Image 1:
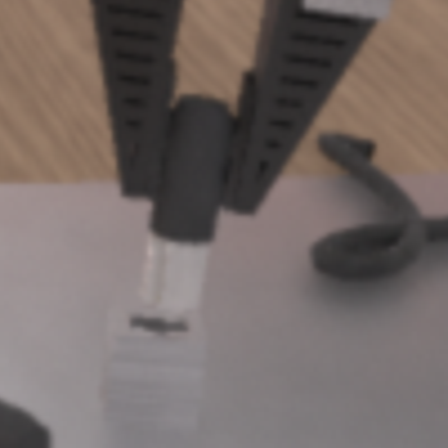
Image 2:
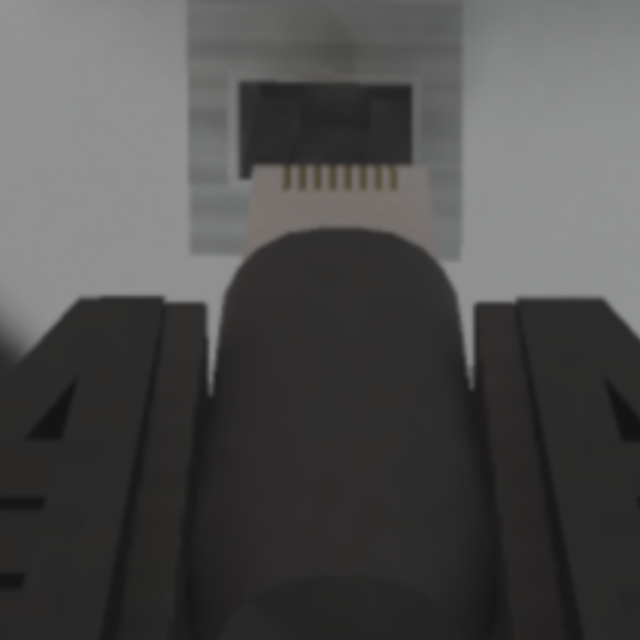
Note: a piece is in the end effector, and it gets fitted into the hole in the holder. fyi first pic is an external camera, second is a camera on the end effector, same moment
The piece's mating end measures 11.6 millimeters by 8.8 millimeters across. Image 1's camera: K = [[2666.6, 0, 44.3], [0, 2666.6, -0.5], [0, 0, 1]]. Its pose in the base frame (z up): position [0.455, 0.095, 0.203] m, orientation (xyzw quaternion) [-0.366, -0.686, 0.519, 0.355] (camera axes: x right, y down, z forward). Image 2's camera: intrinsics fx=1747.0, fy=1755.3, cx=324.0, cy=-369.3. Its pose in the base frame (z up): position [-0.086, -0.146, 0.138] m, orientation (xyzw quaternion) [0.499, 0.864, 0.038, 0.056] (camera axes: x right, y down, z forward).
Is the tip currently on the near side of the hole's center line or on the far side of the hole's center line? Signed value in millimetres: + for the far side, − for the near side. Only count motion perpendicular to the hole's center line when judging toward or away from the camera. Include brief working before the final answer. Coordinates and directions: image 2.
Image 2: tip at [340, 211], hole at [324, 131]
Image 1: tip at [169, 302], hole at [158, 324]
Let g be the gap along the axis, d the offset away from image 2's camera, and s the offset to the right in image 2
s ≈ 1.8 mm
In image 2 it looks 4.9 mm out along the axis: 0.39 g + 0.92 d - 0.02 s = 4.9
In image 1 it looks 4.9 mm out along the axis: 0.95 g - 0.32 d - 0.01 s = 4.9
Solving: g = 6.1 mm, d = 2.8 mm
=> 2.8

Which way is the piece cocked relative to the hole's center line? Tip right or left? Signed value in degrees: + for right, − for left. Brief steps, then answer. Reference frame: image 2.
Tip at [340, 211]
30 mm back along its center line: [341, 481]
If it were straight, that would be at [310, 481]
The difference has a component of 30.2 px right
At about 19.99 px/mm, that's 30.2 / 19.99 = 1.5 mm
Its back end leans asin(1.5 / 30) = 3° that way, so its tip points left
=> -3
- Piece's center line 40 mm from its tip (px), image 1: [201, 121]
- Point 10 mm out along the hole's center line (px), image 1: [163, 279]
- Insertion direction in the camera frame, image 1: [-0.11, 0.97, 0.21]
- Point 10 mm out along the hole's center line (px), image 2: [315, 194]
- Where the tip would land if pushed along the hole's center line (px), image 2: [344, 171]
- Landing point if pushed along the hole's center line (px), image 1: [165, 329]
